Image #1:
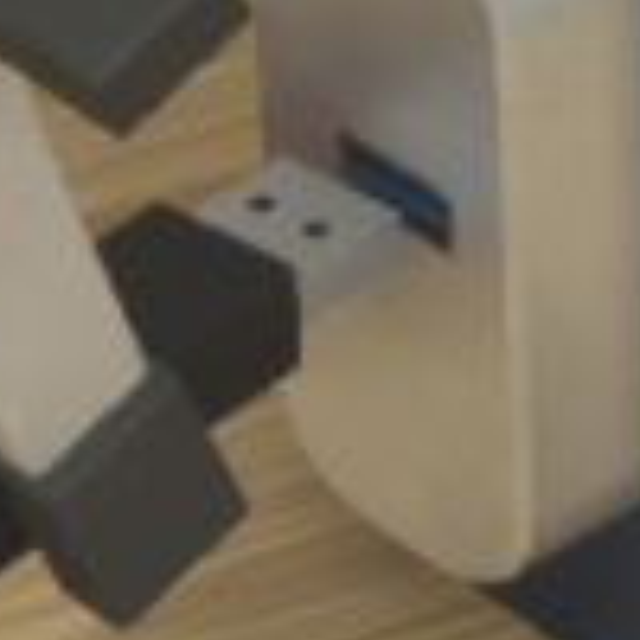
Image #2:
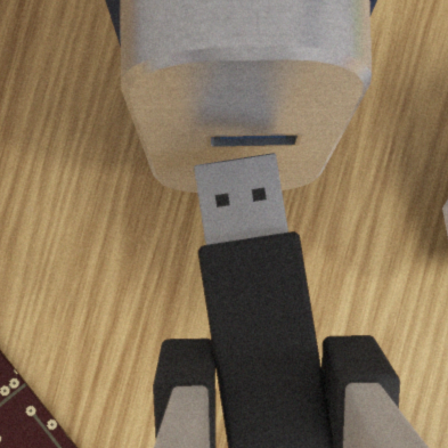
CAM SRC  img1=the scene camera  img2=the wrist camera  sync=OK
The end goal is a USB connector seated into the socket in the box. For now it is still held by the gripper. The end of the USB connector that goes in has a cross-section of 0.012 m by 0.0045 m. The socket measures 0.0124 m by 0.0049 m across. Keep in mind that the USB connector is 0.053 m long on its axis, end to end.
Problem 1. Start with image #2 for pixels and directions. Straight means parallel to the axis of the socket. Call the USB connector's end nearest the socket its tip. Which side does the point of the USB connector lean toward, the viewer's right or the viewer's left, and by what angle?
The viewer's left, 8°
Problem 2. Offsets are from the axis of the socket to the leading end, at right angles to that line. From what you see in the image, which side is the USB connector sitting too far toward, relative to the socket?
The left
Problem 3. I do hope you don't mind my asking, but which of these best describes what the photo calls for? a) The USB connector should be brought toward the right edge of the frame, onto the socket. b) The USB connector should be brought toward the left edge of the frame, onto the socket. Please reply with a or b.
a
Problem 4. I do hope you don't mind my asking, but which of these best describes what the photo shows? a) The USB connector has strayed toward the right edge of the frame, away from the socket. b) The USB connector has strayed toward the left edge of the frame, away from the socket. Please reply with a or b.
b
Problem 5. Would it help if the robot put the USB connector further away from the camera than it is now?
No
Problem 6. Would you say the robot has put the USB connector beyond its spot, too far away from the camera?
Yes
